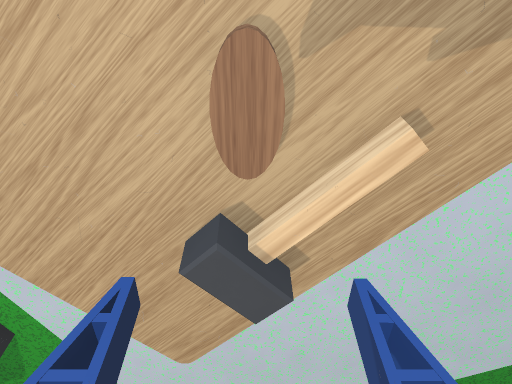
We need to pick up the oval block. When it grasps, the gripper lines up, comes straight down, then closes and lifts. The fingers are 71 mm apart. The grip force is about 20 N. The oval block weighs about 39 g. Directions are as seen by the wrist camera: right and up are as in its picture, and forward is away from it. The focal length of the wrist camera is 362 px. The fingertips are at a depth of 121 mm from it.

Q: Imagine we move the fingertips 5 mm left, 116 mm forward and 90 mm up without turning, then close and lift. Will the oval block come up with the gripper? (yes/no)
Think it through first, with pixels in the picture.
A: Open fingertips: [187, 104] and [296, 106]
Their height above the table: 11 mm
Way in: clear.
The fingers overlap it by 6 mm from their tips.
Width at the pads: 48 mm
Once gripped, the pads press on it head-on.
Weight: about 39 g
Center of mass: [247, 108], 3 mm horizontally from the middle of where it's gripped
The pads can hold that.
Answer: yes
